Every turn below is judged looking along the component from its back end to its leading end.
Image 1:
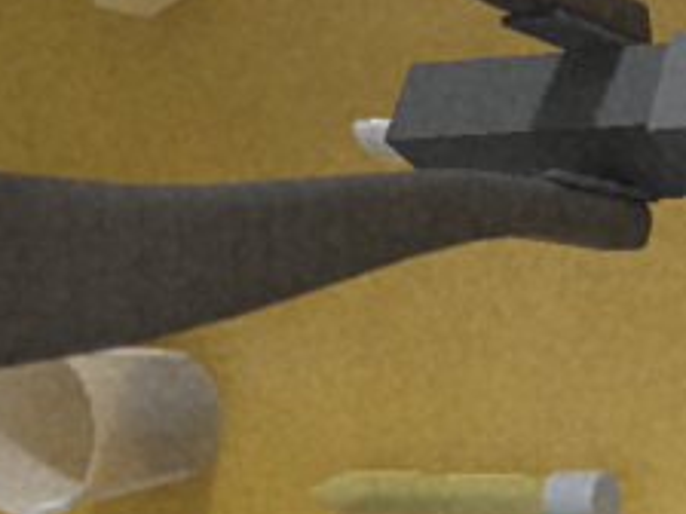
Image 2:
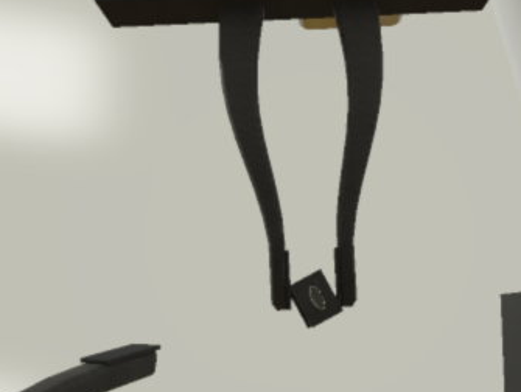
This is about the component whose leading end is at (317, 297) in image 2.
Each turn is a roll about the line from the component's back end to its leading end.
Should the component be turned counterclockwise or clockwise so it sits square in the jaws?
counterclockwise

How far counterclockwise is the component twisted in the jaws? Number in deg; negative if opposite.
-25
